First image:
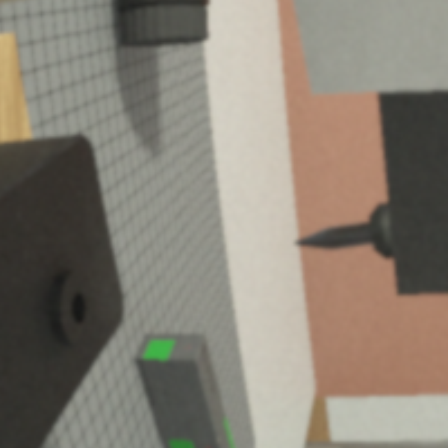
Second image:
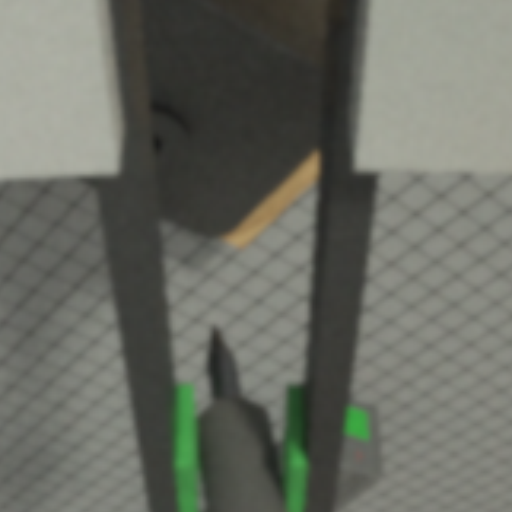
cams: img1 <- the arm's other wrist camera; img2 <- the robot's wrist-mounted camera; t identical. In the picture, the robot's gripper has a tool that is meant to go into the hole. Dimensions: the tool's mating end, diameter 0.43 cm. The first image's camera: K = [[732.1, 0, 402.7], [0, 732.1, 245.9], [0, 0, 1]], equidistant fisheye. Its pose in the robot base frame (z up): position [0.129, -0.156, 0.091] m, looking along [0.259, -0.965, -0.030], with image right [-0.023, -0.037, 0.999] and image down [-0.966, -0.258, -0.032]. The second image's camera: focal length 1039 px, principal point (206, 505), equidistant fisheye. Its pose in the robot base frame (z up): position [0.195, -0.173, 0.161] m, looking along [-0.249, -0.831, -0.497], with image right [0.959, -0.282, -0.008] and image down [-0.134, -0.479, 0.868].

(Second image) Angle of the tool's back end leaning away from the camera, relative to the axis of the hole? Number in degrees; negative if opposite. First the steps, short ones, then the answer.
If it were straight, the tool would be seen about 50° from end-on
It's seen about 53° from end-on
Its back end leans 53 - 50 = 3° further from the camera, so its tip points nearer to the camera
Answer: 3
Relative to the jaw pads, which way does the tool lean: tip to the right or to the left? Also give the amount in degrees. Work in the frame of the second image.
left, 8 degrees
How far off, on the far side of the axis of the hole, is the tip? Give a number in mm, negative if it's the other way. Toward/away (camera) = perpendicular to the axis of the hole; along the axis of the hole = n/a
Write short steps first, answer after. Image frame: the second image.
The second image: tip at (214, 325), hole at (145, 144)
The first image: tip at (294, 243), hole at (78, 308)
Let g be the gap along the axis, d the offset away from the second image's camera, and s the offset to the right in the second image
s ≈ 11.5 mm
In the second image it looks 24.6 mm out along the axis: 0.65 g + 0.76 d - 0.04 s = 24.6
In the first image it looks 38.4 mm out along the axis: 0.89 g + 0.4 d + 0.23 s = 38.4
Solving: g = 41.2 mm, d = -2.3 mm
Answer: -2.3
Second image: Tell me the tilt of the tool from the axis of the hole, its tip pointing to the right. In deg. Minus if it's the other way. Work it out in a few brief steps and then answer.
Tip at (214, 325)
20 mm back along its center line: (235, 447)
If it were straight, that would be at (213, 445)
The difference has a component of 22.7 px to the right
At about 7.71 px/mm, that's 22.7 / 7.71 = 2.9 mm
Its back end leans asin(2.9 / 20) = 8° that way, so its tip points to the left
Answer: -8
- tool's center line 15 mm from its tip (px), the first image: (376, 232)
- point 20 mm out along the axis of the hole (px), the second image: (139, 227)
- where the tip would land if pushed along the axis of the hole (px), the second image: (214, 136)
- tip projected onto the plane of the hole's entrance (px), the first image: (87, 250)
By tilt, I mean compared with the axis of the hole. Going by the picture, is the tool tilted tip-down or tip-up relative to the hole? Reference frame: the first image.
tip-down
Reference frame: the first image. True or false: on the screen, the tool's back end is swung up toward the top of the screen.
True
